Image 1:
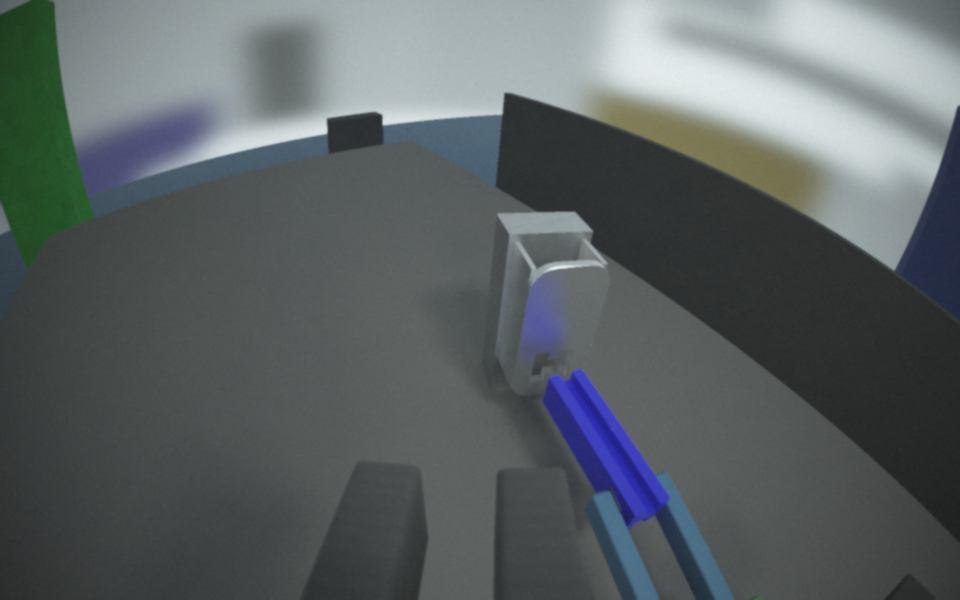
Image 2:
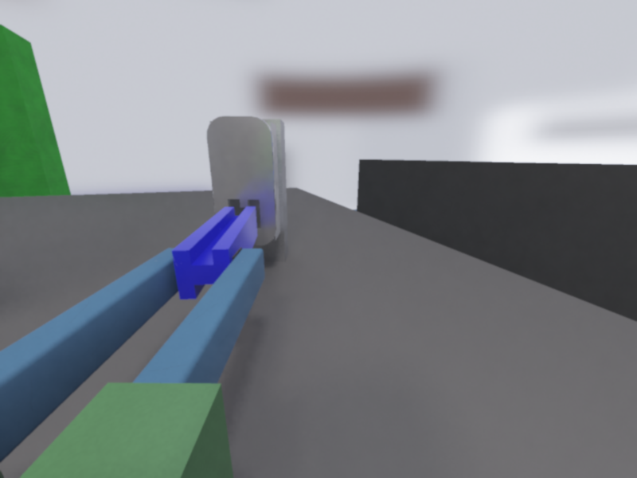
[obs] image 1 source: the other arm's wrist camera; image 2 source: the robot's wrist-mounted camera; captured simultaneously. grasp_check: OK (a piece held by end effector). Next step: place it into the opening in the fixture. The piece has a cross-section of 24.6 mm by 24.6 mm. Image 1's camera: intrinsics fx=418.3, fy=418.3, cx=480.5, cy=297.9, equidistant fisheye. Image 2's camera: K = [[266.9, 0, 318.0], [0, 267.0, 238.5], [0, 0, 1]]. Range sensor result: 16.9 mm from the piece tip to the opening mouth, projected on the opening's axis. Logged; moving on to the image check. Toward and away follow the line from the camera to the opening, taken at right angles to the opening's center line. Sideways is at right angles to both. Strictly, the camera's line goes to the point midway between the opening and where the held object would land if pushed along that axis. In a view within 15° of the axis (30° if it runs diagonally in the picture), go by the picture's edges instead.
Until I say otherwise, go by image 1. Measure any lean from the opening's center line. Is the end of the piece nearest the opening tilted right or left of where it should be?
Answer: left
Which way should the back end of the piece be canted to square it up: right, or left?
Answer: It should be canted left.
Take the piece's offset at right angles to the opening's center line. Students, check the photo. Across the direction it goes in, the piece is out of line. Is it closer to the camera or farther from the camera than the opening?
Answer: Farther
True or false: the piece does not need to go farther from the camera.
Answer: True
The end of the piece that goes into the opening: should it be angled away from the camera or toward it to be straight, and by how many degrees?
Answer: Away from the camera, 3°
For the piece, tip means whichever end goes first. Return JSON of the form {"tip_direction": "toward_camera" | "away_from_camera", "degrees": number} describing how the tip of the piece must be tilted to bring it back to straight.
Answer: {"tip_direction": "away_from_camera", "degrees": 3}
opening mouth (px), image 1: [551, 365]
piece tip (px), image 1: [561, 385]
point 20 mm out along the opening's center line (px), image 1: [561, 387]
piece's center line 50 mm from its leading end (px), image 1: [599, 443]
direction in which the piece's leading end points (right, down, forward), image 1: [-0.34, -0.59, 0.73]
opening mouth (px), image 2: [244, 214]
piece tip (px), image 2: [241, 221]
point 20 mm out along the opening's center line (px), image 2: [238, 219]
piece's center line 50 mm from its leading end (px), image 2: [228, 239]
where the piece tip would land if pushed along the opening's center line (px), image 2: [246, 217]
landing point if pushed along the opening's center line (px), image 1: [552, 367]
